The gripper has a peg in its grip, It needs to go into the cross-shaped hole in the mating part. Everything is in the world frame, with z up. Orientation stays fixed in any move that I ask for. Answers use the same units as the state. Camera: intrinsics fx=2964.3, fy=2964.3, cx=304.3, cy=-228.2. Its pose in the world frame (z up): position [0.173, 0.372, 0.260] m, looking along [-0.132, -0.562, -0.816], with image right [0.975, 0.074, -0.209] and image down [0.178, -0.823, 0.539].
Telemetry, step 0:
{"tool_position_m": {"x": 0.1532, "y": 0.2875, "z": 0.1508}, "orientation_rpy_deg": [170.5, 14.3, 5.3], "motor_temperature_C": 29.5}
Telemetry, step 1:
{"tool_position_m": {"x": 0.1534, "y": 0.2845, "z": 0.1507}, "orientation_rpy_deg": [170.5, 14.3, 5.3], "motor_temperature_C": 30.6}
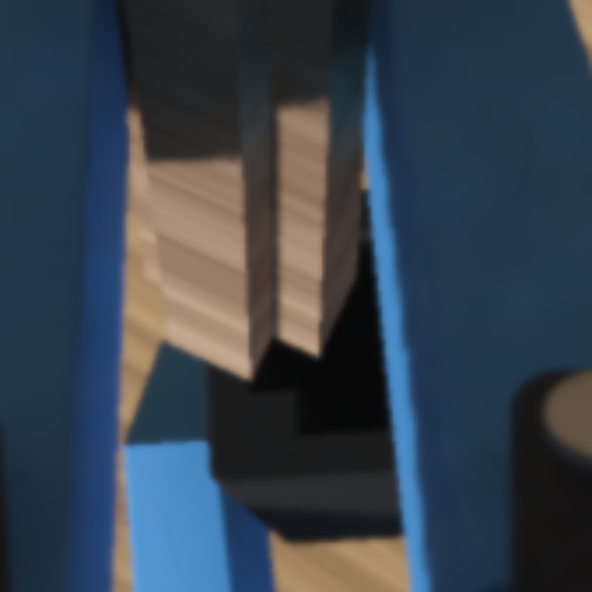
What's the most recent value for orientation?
[170.5, 14.3, 5.3]
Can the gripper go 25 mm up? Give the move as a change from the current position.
{"x": 0.0000, "y": 0.0000, "z": 0.0250}
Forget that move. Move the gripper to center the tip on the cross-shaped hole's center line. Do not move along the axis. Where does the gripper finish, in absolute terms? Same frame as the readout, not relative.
{"x": 0.1565, "y": 0.2853, "z": 0.1500}
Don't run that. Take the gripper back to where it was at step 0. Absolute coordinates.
{"x": 0.1532, "y": 0.2875, "z": 0.1508}
